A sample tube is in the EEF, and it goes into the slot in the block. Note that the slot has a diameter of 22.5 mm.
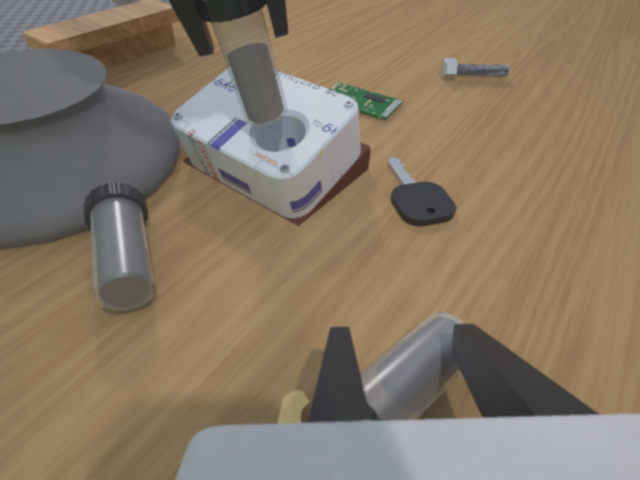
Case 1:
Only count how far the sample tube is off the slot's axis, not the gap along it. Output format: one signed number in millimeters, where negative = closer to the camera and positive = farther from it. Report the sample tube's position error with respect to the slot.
3
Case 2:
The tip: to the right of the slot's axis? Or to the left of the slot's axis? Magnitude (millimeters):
4 mm left
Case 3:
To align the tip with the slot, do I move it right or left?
Right
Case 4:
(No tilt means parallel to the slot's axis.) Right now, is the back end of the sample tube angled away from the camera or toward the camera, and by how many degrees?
Away from the camera, 13 degrees
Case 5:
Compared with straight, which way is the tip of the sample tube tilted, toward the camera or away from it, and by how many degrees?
Toward the camera, 13°
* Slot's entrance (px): (279, 129)
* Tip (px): (266, 116)
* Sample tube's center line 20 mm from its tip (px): (252, 69)
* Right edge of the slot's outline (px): (304, 123)
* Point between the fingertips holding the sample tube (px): (244, 43)
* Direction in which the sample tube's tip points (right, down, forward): [0.19, 0.71, 0.67]
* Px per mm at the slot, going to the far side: 1.6
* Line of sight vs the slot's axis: 50 degrees
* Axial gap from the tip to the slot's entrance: 6 mm
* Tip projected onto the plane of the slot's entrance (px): (269, 126)
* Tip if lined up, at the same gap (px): (276, 119)
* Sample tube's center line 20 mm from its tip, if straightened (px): (255, 74)
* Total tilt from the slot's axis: 13 degrees
